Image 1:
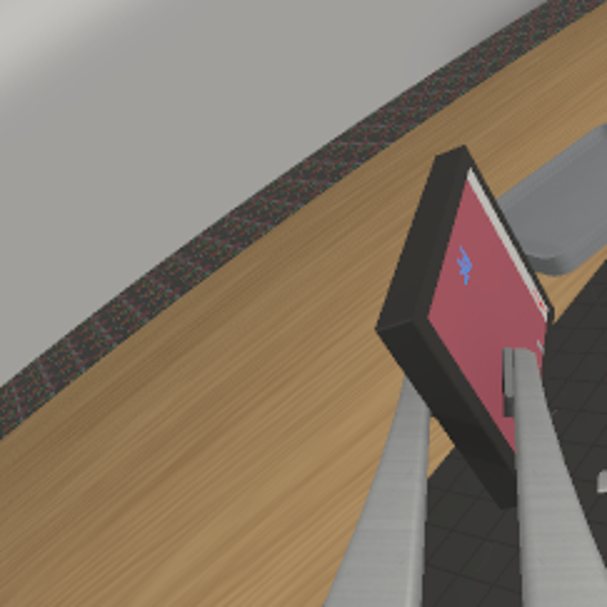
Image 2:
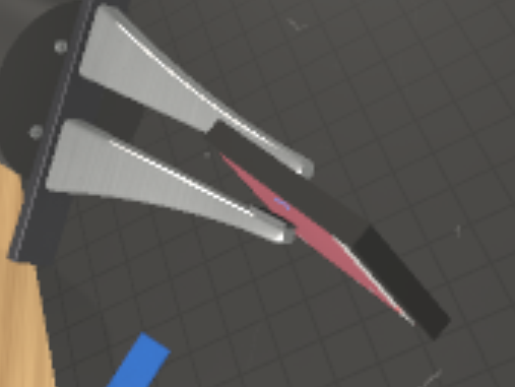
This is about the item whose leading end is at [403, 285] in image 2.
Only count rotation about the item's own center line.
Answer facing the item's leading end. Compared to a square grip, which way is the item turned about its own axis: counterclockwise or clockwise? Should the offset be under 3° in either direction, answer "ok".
clockwise
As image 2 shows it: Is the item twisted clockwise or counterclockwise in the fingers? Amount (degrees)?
27° clockwise
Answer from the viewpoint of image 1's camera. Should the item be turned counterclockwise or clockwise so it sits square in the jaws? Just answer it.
clockwise
